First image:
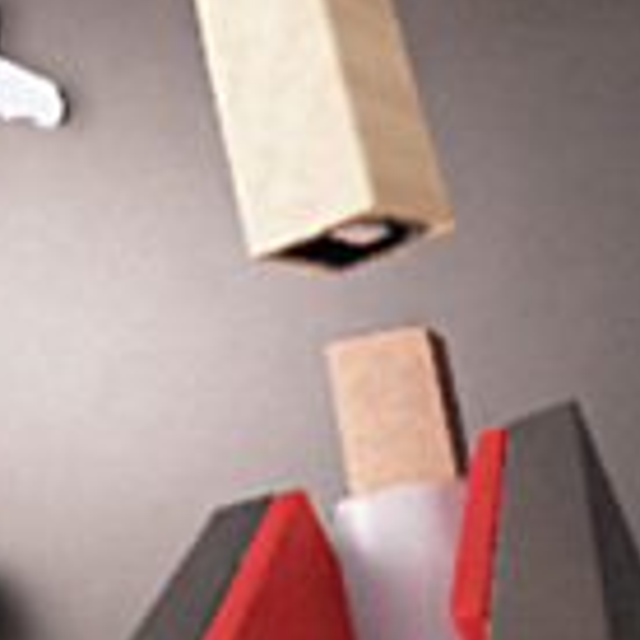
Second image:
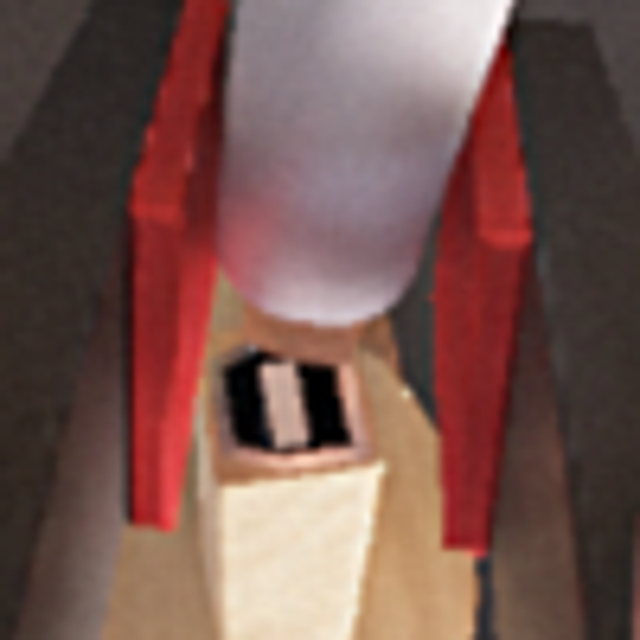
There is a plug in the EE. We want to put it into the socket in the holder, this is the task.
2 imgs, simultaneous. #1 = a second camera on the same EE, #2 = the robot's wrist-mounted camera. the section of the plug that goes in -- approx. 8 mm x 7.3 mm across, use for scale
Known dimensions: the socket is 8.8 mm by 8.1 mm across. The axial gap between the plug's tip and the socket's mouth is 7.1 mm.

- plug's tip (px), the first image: x=389, y=341
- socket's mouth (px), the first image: x=356, y=242
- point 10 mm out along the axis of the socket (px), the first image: x=390, y=370
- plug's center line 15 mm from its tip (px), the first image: x=427, y=534
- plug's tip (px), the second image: x=298, y=307
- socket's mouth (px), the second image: x=285, y=399
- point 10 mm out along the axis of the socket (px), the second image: x=288, y=335
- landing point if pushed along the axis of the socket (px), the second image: x=295, y=353
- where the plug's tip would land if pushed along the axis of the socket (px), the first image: x=365, y=254
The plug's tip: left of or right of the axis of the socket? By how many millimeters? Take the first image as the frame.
0.5 mm right
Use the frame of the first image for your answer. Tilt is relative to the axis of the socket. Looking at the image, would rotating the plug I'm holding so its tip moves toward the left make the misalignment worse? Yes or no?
No
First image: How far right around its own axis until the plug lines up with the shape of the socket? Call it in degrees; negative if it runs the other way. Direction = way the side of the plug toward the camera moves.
-13
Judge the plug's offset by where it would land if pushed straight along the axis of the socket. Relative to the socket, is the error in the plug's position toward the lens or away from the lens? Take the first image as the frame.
Away from the lens
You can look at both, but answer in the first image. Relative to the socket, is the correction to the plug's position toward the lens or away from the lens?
Toward the lens
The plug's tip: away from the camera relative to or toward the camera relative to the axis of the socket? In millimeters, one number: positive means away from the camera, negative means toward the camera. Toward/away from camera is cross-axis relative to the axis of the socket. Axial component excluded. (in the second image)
3.7
